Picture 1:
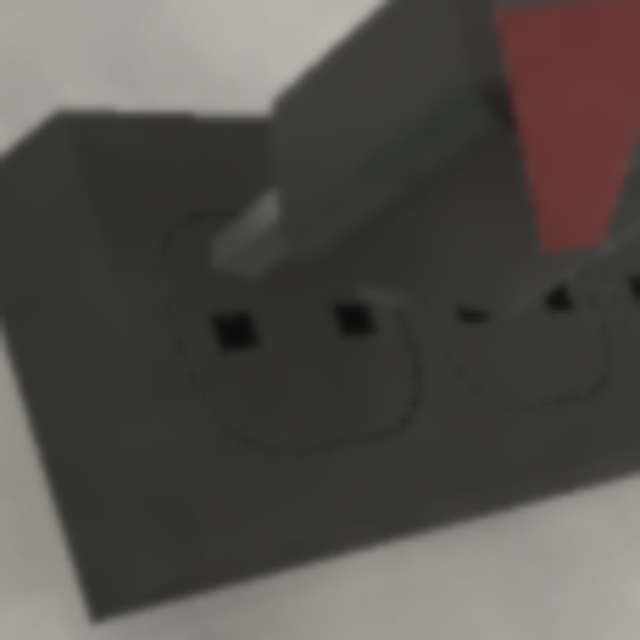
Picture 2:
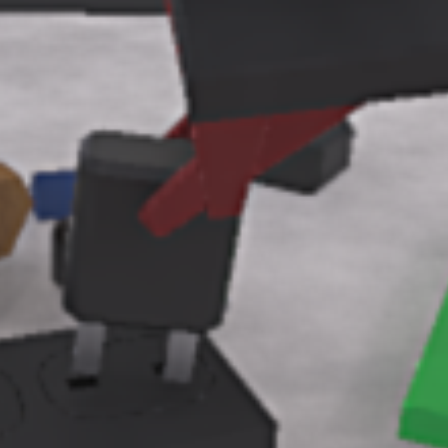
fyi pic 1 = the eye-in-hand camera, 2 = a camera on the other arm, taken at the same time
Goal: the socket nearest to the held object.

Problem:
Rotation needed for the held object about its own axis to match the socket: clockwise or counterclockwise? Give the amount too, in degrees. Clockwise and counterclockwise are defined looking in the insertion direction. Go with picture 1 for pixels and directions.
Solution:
18° counterclockwise

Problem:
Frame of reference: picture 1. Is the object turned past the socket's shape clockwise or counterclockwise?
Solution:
clockwise

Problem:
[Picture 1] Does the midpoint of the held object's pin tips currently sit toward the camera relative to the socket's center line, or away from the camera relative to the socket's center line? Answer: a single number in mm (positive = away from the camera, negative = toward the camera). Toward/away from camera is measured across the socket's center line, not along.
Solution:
+2.4

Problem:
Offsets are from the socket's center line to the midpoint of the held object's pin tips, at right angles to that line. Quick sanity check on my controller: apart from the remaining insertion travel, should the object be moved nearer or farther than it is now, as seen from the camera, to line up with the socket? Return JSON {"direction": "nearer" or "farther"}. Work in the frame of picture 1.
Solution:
{"direction": "nearer"}

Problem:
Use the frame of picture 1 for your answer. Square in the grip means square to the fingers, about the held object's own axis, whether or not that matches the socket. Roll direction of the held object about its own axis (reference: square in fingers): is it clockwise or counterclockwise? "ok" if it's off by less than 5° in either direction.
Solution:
ok

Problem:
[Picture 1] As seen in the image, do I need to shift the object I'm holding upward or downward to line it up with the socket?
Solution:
downward

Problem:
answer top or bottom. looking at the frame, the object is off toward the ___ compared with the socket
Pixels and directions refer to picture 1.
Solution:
top

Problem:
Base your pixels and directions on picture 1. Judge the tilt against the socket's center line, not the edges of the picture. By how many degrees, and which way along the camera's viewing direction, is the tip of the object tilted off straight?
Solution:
5° away from the camera

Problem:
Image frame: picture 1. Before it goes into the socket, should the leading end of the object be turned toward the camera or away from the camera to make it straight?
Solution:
toward

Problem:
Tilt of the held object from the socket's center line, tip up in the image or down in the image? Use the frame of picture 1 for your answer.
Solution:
Down

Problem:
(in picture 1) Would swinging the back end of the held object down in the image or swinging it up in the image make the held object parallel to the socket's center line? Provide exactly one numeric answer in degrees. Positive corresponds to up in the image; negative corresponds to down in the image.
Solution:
-3
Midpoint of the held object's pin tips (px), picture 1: [304, 277]
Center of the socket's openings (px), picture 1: [297, 325]
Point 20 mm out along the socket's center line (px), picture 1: [403, 259]
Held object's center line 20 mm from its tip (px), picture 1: [396, 207]
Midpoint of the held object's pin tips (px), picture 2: [130, 375]
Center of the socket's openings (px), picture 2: [126, 374]
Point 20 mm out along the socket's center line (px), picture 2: [127, 303]
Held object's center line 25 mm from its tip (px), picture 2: [144, 282]
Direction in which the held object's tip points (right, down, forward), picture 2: [-0.17, 0.92, 0.35]
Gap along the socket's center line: 3.1 mm
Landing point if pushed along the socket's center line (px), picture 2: [130, 386]
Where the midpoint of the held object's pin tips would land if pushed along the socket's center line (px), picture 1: [288, 287]
